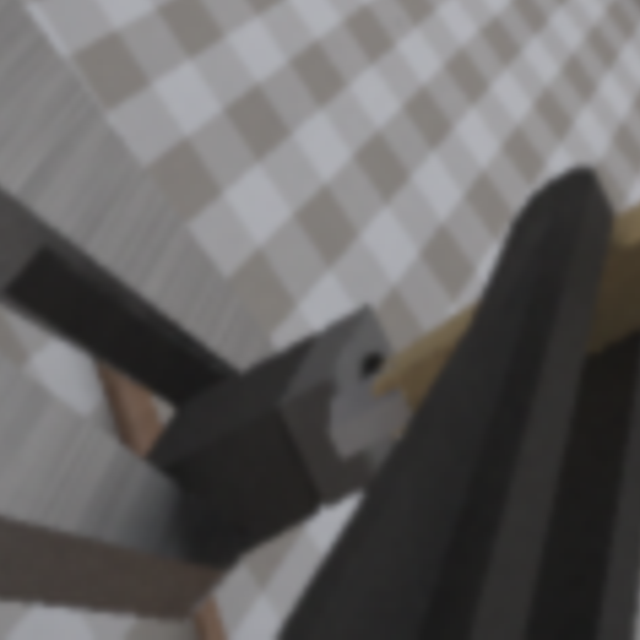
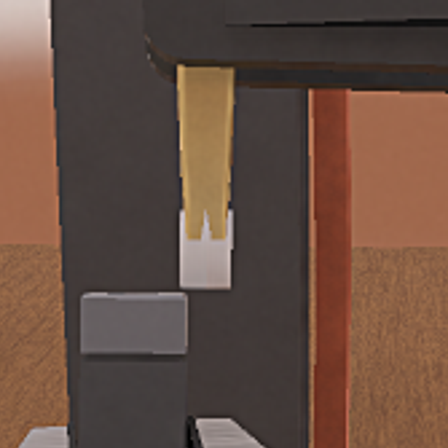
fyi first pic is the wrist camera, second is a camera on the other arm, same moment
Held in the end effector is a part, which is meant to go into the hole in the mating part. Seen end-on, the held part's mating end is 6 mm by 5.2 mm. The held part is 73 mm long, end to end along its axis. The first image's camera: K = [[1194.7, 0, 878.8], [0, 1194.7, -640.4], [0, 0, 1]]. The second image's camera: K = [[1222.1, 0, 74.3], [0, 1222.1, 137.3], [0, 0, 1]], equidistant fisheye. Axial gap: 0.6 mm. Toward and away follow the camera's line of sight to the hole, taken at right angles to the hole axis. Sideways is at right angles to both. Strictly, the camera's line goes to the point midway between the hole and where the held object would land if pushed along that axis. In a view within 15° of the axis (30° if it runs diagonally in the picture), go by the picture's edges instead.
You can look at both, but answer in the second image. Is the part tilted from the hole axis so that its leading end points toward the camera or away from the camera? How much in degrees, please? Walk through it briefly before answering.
If it were straight, the part would be seen about 89° from end-on
It's seen about 89° from end-on
Its rear end leans 89 - 89 = 0°
Answer: 0 deg
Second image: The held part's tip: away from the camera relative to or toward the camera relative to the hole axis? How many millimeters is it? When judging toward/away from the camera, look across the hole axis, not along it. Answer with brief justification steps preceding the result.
The second image: leading end at x=205, y=288, hole at x=136, y=293
The first image: leading end at x=345, y=423, hole at x=376, y=387
Let g be the gap along the axis, d the offset away from the second image's camera, and s the offset to the right in the second image
s ≈ 7.1 mm
In the second image it looks 0.6 mm out along the axis: 1.0 g + 0.02 d = 0.6
In the first image it looks 1.5 mm across the axis (down is positive): 0.88 d + 0.48 s = 1.5
Solving: g = 0.6 mm, d = -2.2 mm
Answer: Toward, 2.2 mm
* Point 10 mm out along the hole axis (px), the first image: x=462, y=340
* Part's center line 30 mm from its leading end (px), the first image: x=617, y=276
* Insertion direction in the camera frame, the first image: [-0.89, 0.45, -0.05]
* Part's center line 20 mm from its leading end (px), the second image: x=205, y=93
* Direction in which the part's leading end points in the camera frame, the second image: [-0.01, 0.99, -0.10]
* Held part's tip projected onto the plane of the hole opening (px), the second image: x=205, y=294
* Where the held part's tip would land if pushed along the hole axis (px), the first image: x=339, y=426
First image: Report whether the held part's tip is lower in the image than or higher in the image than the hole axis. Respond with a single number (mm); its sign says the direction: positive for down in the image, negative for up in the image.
1.6
